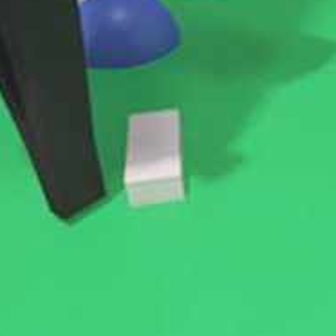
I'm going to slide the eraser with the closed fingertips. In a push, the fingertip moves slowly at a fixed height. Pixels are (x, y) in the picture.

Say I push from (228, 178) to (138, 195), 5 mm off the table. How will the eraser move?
It slides, and turns clockwise by about 35° (seen from above).
